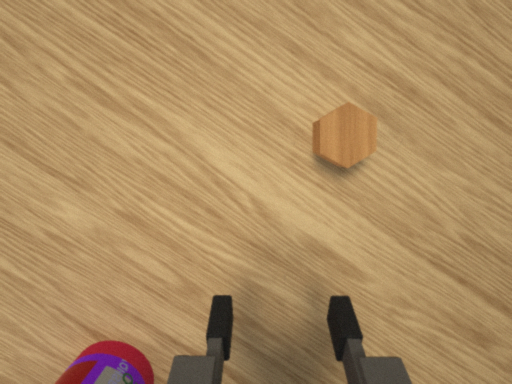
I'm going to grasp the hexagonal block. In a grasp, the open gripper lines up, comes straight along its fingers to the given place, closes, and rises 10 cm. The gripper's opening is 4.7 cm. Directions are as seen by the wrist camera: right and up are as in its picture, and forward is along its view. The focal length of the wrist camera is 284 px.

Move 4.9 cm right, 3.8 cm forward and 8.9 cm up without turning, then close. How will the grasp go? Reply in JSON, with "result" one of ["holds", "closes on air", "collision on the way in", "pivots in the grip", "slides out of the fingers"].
{"result": "holds"}
